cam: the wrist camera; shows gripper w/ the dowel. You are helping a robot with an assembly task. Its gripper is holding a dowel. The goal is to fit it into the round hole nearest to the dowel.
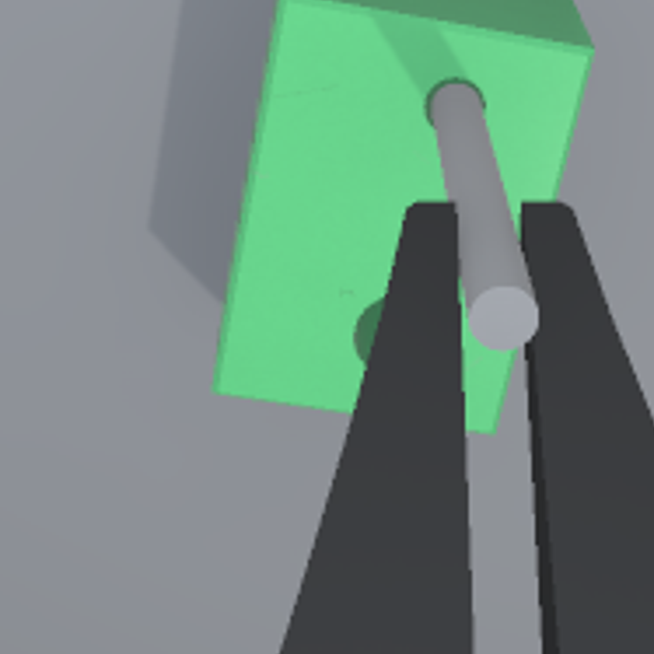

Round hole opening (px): (454, 106)
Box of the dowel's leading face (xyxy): [431, 83, 480, 130]
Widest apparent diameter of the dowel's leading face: 50 px
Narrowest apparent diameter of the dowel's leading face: 47 px
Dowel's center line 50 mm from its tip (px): (496, 287)
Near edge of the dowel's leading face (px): (451, 83)
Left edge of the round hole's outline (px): (424, 112)
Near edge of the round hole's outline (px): (449, 78)
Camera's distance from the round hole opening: 17.9 cm
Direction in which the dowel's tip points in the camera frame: [-0.05, -0.36, 0.93]
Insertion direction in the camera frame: [-0.05, -0.42, 0.91]
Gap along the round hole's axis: 1.9 mm
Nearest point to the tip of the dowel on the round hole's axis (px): (455, 113)
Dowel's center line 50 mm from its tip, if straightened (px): (499, 326)
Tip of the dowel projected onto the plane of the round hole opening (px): (454, 100)

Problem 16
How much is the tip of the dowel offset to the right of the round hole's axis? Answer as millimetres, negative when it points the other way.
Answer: 0.1

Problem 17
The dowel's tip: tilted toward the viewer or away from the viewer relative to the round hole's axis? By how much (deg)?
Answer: Away, 4.0°

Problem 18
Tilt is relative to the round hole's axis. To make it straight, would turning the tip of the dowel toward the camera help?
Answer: Yes
